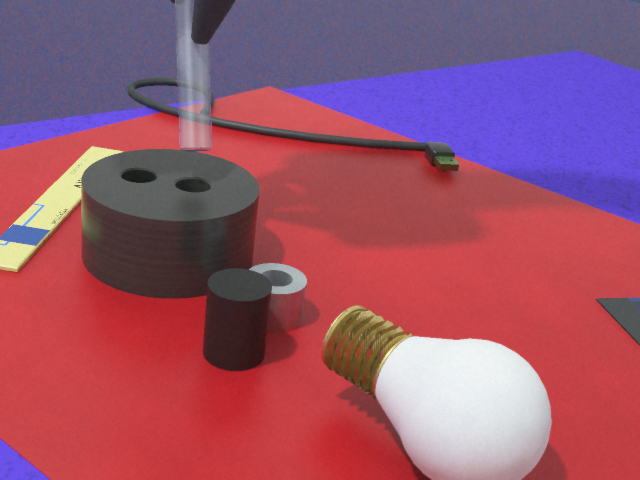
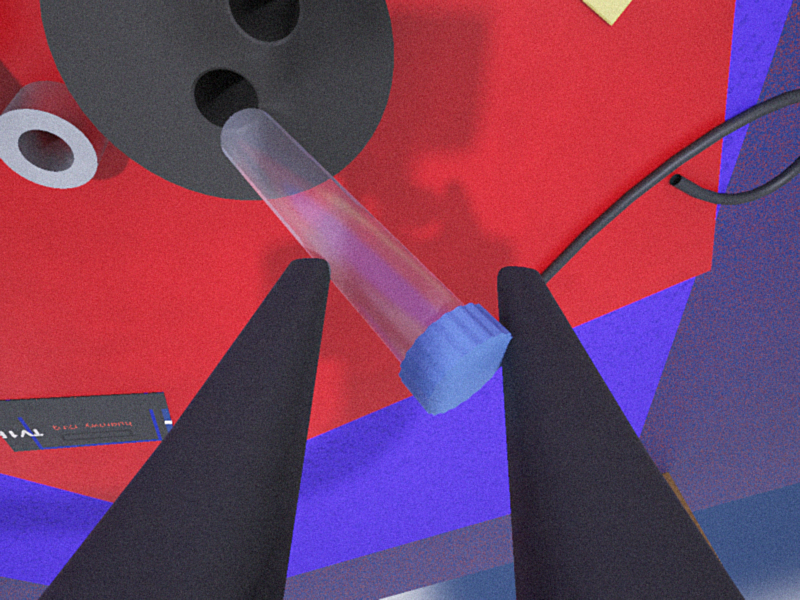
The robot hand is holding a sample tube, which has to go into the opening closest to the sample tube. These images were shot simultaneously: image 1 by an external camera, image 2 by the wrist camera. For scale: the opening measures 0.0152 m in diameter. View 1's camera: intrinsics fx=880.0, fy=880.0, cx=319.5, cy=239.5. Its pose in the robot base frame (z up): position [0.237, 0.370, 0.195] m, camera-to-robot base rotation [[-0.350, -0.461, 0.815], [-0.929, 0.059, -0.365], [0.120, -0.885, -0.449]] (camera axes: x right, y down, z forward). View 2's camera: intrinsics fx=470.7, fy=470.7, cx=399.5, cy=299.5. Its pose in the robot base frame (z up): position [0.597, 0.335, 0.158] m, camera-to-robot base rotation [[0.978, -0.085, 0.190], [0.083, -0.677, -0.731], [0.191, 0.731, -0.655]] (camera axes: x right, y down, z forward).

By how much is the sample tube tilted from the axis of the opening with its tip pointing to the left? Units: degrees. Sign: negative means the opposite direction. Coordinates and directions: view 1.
-5
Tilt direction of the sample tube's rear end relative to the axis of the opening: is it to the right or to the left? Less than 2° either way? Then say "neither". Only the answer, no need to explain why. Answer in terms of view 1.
left
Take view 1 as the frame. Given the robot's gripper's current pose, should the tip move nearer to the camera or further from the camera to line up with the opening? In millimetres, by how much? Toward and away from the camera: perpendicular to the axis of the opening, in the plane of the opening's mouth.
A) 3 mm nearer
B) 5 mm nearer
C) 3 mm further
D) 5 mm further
B
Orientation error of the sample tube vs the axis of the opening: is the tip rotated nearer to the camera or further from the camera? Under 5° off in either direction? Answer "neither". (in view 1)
nearer
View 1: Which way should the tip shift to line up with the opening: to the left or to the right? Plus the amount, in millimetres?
0 mm
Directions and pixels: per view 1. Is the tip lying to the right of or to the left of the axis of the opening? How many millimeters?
0 mm
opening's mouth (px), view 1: (193, 184)
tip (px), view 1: (196, 150)
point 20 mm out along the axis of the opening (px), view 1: (195, 141)
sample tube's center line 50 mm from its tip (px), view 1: (192, 34)
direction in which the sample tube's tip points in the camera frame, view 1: [0.03, 1.00, 0.05]
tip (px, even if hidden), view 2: (248, 135)
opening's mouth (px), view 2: (226, 101)
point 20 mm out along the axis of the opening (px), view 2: (222, 142)
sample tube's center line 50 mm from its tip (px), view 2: (366, 262)
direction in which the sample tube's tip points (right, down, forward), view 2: [-0.59, -0.64, 0.50]
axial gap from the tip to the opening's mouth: 14 mm
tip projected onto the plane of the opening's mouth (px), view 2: (249, 108)
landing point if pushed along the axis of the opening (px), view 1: (194, 179)
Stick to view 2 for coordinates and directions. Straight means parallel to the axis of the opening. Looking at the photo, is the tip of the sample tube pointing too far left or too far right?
It's pointing too far left.
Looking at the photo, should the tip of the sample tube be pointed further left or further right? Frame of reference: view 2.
It should be pointed further right.
